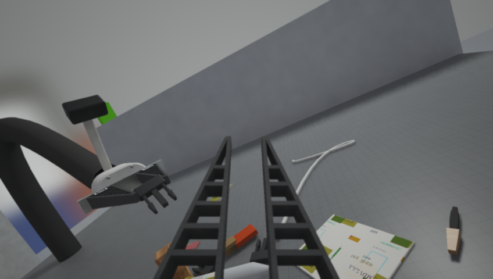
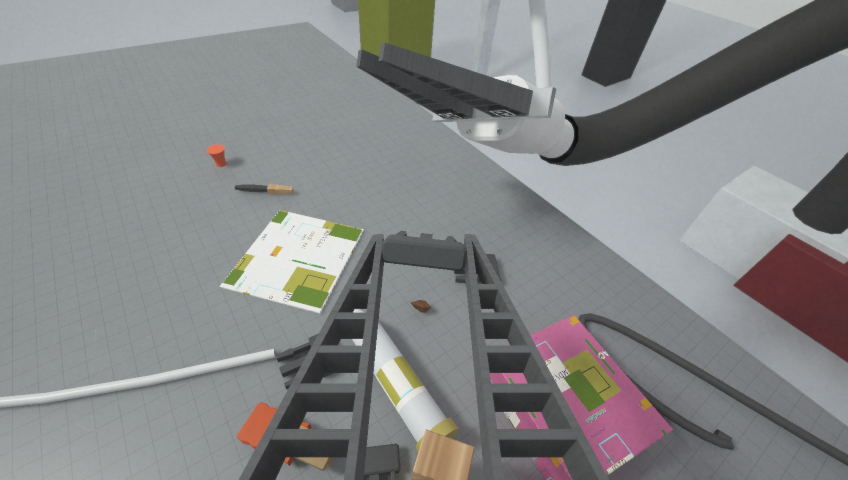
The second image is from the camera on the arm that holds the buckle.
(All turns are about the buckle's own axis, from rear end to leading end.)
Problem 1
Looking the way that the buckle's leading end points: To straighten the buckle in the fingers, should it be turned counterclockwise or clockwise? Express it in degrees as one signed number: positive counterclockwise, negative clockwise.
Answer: 6

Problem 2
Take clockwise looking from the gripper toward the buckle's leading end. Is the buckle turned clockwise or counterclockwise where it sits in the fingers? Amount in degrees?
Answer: Clockwise, 6°

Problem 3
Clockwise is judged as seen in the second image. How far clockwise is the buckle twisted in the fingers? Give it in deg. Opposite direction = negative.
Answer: 6

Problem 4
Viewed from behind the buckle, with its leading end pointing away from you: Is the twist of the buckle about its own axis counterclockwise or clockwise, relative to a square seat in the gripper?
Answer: Clockwise
